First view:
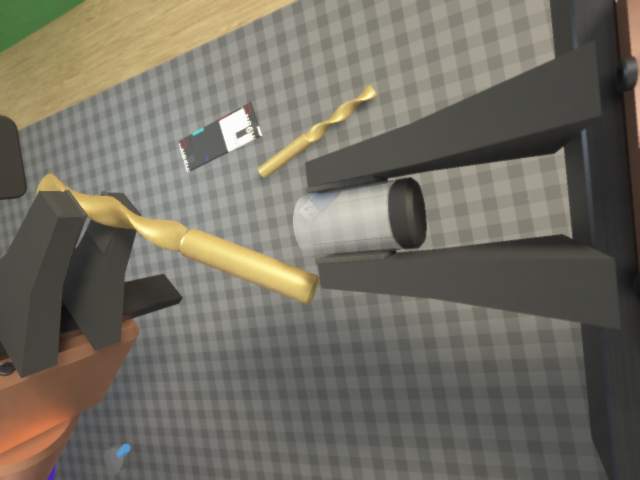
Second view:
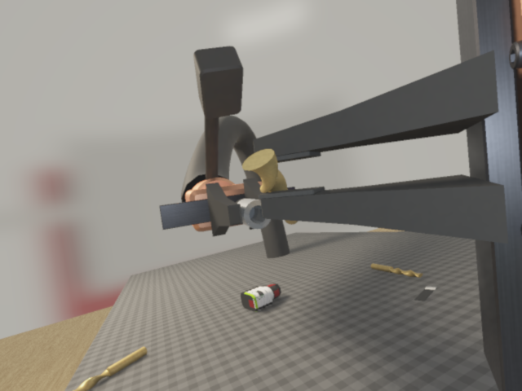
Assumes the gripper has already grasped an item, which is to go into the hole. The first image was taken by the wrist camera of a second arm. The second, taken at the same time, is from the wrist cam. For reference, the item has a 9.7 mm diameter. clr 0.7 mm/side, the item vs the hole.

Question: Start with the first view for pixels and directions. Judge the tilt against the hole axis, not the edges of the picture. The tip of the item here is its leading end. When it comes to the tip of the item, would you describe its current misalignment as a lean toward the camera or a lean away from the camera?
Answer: Away

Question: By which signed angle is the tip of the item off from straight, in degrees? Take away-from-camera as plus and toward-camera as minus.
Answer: +23.5°

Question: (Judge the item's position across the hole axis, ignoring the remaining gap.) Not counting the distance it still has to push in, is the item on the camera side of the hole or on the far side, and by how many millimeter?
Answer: On the far side, 6.9 mm.

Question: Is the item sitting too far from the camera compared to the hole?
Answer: Yes

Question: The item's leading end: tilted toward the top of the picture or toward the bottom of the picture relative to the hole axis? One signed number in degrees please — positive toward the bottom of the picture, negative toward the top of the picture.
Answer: 24.7
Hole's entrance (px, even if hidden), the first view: (310, 226)
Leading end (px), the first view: (315, 291)
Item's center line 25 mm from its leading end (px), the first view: (242, 262)
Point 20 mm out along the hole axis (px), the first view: (256, 233)
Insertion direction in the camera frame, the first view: [0.88, -0.09, -0.47]
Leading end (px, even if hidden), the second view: (291, 217)
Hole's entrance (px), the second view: (258, 214)
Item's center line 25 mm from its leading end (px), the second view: (287, 209)
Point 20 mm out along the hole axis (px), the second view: (269, 217)
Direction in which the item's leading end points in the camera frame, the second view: [0.20, 0.23, 0.95]
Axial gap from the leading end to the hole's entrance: 3.8 mm
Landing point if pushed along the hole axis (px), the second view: (289, 216)
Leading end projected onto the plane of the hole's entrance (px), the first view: (325, 290)

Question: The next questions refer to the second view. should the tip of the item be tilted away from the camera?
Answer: no

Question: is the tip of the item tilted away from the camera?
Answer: yes

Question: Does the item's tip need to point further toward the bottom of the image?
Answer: No

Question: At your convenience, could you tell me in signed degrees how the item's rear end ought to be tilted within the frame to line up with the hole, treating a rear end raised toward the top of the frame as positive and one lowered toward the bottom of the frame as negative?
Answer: -7.0°
